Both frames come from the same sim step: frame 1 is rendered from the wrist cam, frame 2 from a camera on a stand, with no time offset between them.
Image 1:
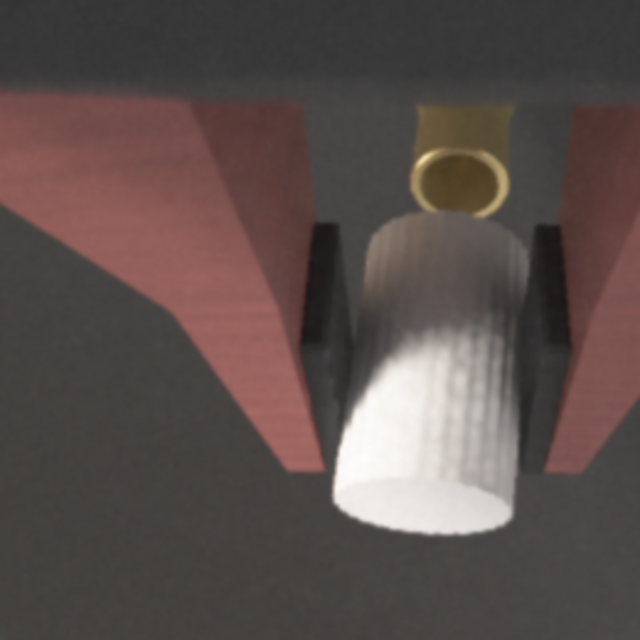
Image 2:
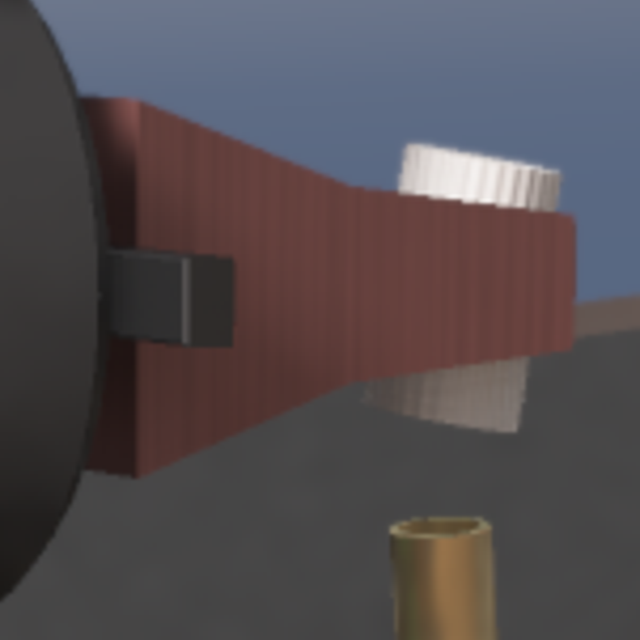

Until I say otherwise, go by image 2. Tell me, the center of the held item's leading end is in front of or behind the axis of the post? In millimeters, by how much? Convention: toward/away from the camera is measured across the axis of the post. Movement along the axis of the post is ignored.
In front, 0.3 mm

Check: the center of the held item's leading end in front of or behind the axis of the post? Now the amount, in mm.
In front, 0.3 mm

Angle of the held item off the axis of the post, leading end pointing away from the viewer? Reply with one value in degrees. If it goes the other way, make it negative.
-6
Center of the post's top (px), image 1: (459, 185)
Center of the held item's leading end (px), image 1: (448, 257)
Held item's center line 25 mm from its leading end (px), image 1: (427, 466)
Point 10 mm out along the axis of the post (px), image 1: (455, 239)
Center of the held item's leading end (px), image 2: (440, 416)
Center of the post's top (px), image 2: (440, 526)
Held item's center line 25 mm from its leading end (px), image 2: (478, 197)
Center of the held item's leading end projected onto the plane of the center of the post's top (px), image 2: (446, 526)
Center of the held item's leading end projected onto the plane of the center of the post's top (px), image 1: (453, 188)

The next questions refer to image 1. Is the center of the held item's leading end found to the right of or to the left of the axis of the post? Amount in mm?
Left, 0.6 mm

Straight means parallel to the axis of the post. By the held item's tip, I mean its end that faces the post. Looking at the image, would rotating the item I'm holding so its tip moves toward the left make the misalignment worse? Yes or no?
No

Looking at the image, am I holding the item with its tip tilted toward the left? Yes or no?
No
